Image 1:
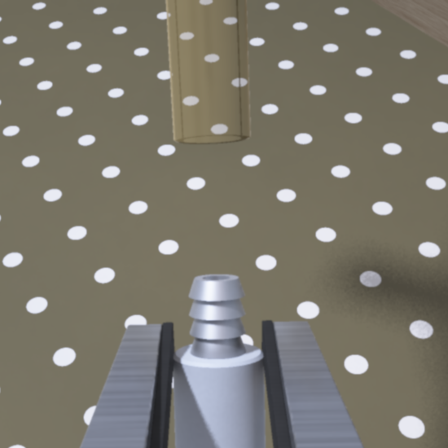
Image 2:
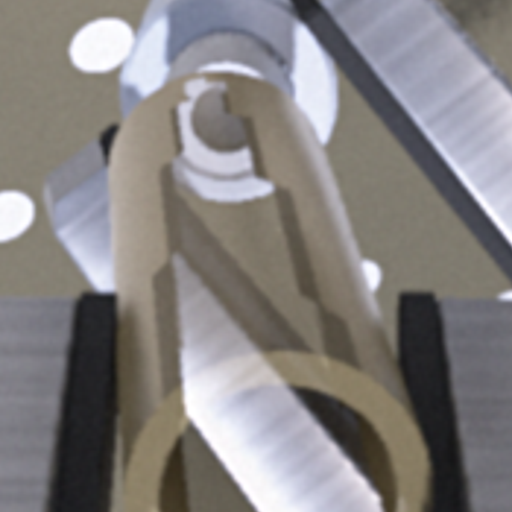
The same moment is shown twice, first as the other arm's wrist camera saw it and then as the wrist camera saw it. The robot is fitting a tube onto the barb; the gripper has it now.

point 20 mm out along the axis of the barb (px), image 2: (221, 158)
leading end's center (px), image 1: (212, 139)
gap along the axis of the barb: 26 mm
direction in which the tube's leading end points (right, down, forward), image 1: [0.05, 0.97, 0.25]
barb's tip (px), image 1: (216, 277)

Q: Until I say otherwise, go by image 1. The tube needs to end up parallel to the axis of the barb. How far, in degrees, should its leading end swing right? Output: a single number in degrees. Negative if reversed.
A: -1
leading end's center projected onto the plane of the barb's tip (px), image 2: (223, 119)
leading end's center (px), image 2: (217, 174)

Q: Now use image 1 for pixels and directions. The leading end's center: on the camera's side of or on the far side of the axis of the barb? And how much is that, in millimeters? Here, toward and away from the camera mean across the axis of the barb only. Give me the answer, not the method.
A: 0 mm
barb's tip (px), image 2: (225, 118)

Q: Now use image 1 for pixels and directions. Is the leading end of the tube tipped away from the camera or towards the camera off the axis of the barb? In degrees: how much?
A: away, 8°

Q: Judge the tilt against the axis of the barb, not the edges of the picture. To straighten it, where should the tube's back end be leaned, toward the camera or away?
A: It should be leaned away from the camera.
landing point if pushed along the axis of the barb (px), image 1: (215, 277)
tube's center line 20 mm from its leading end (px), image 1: (207, 28)
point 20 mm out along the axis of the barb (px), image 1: (214, 172)
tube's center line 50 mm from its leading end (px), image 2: (272, 467)

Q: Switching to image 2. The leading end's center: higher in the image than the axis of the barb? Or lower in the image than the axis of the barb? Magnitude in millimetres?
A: 0 mm
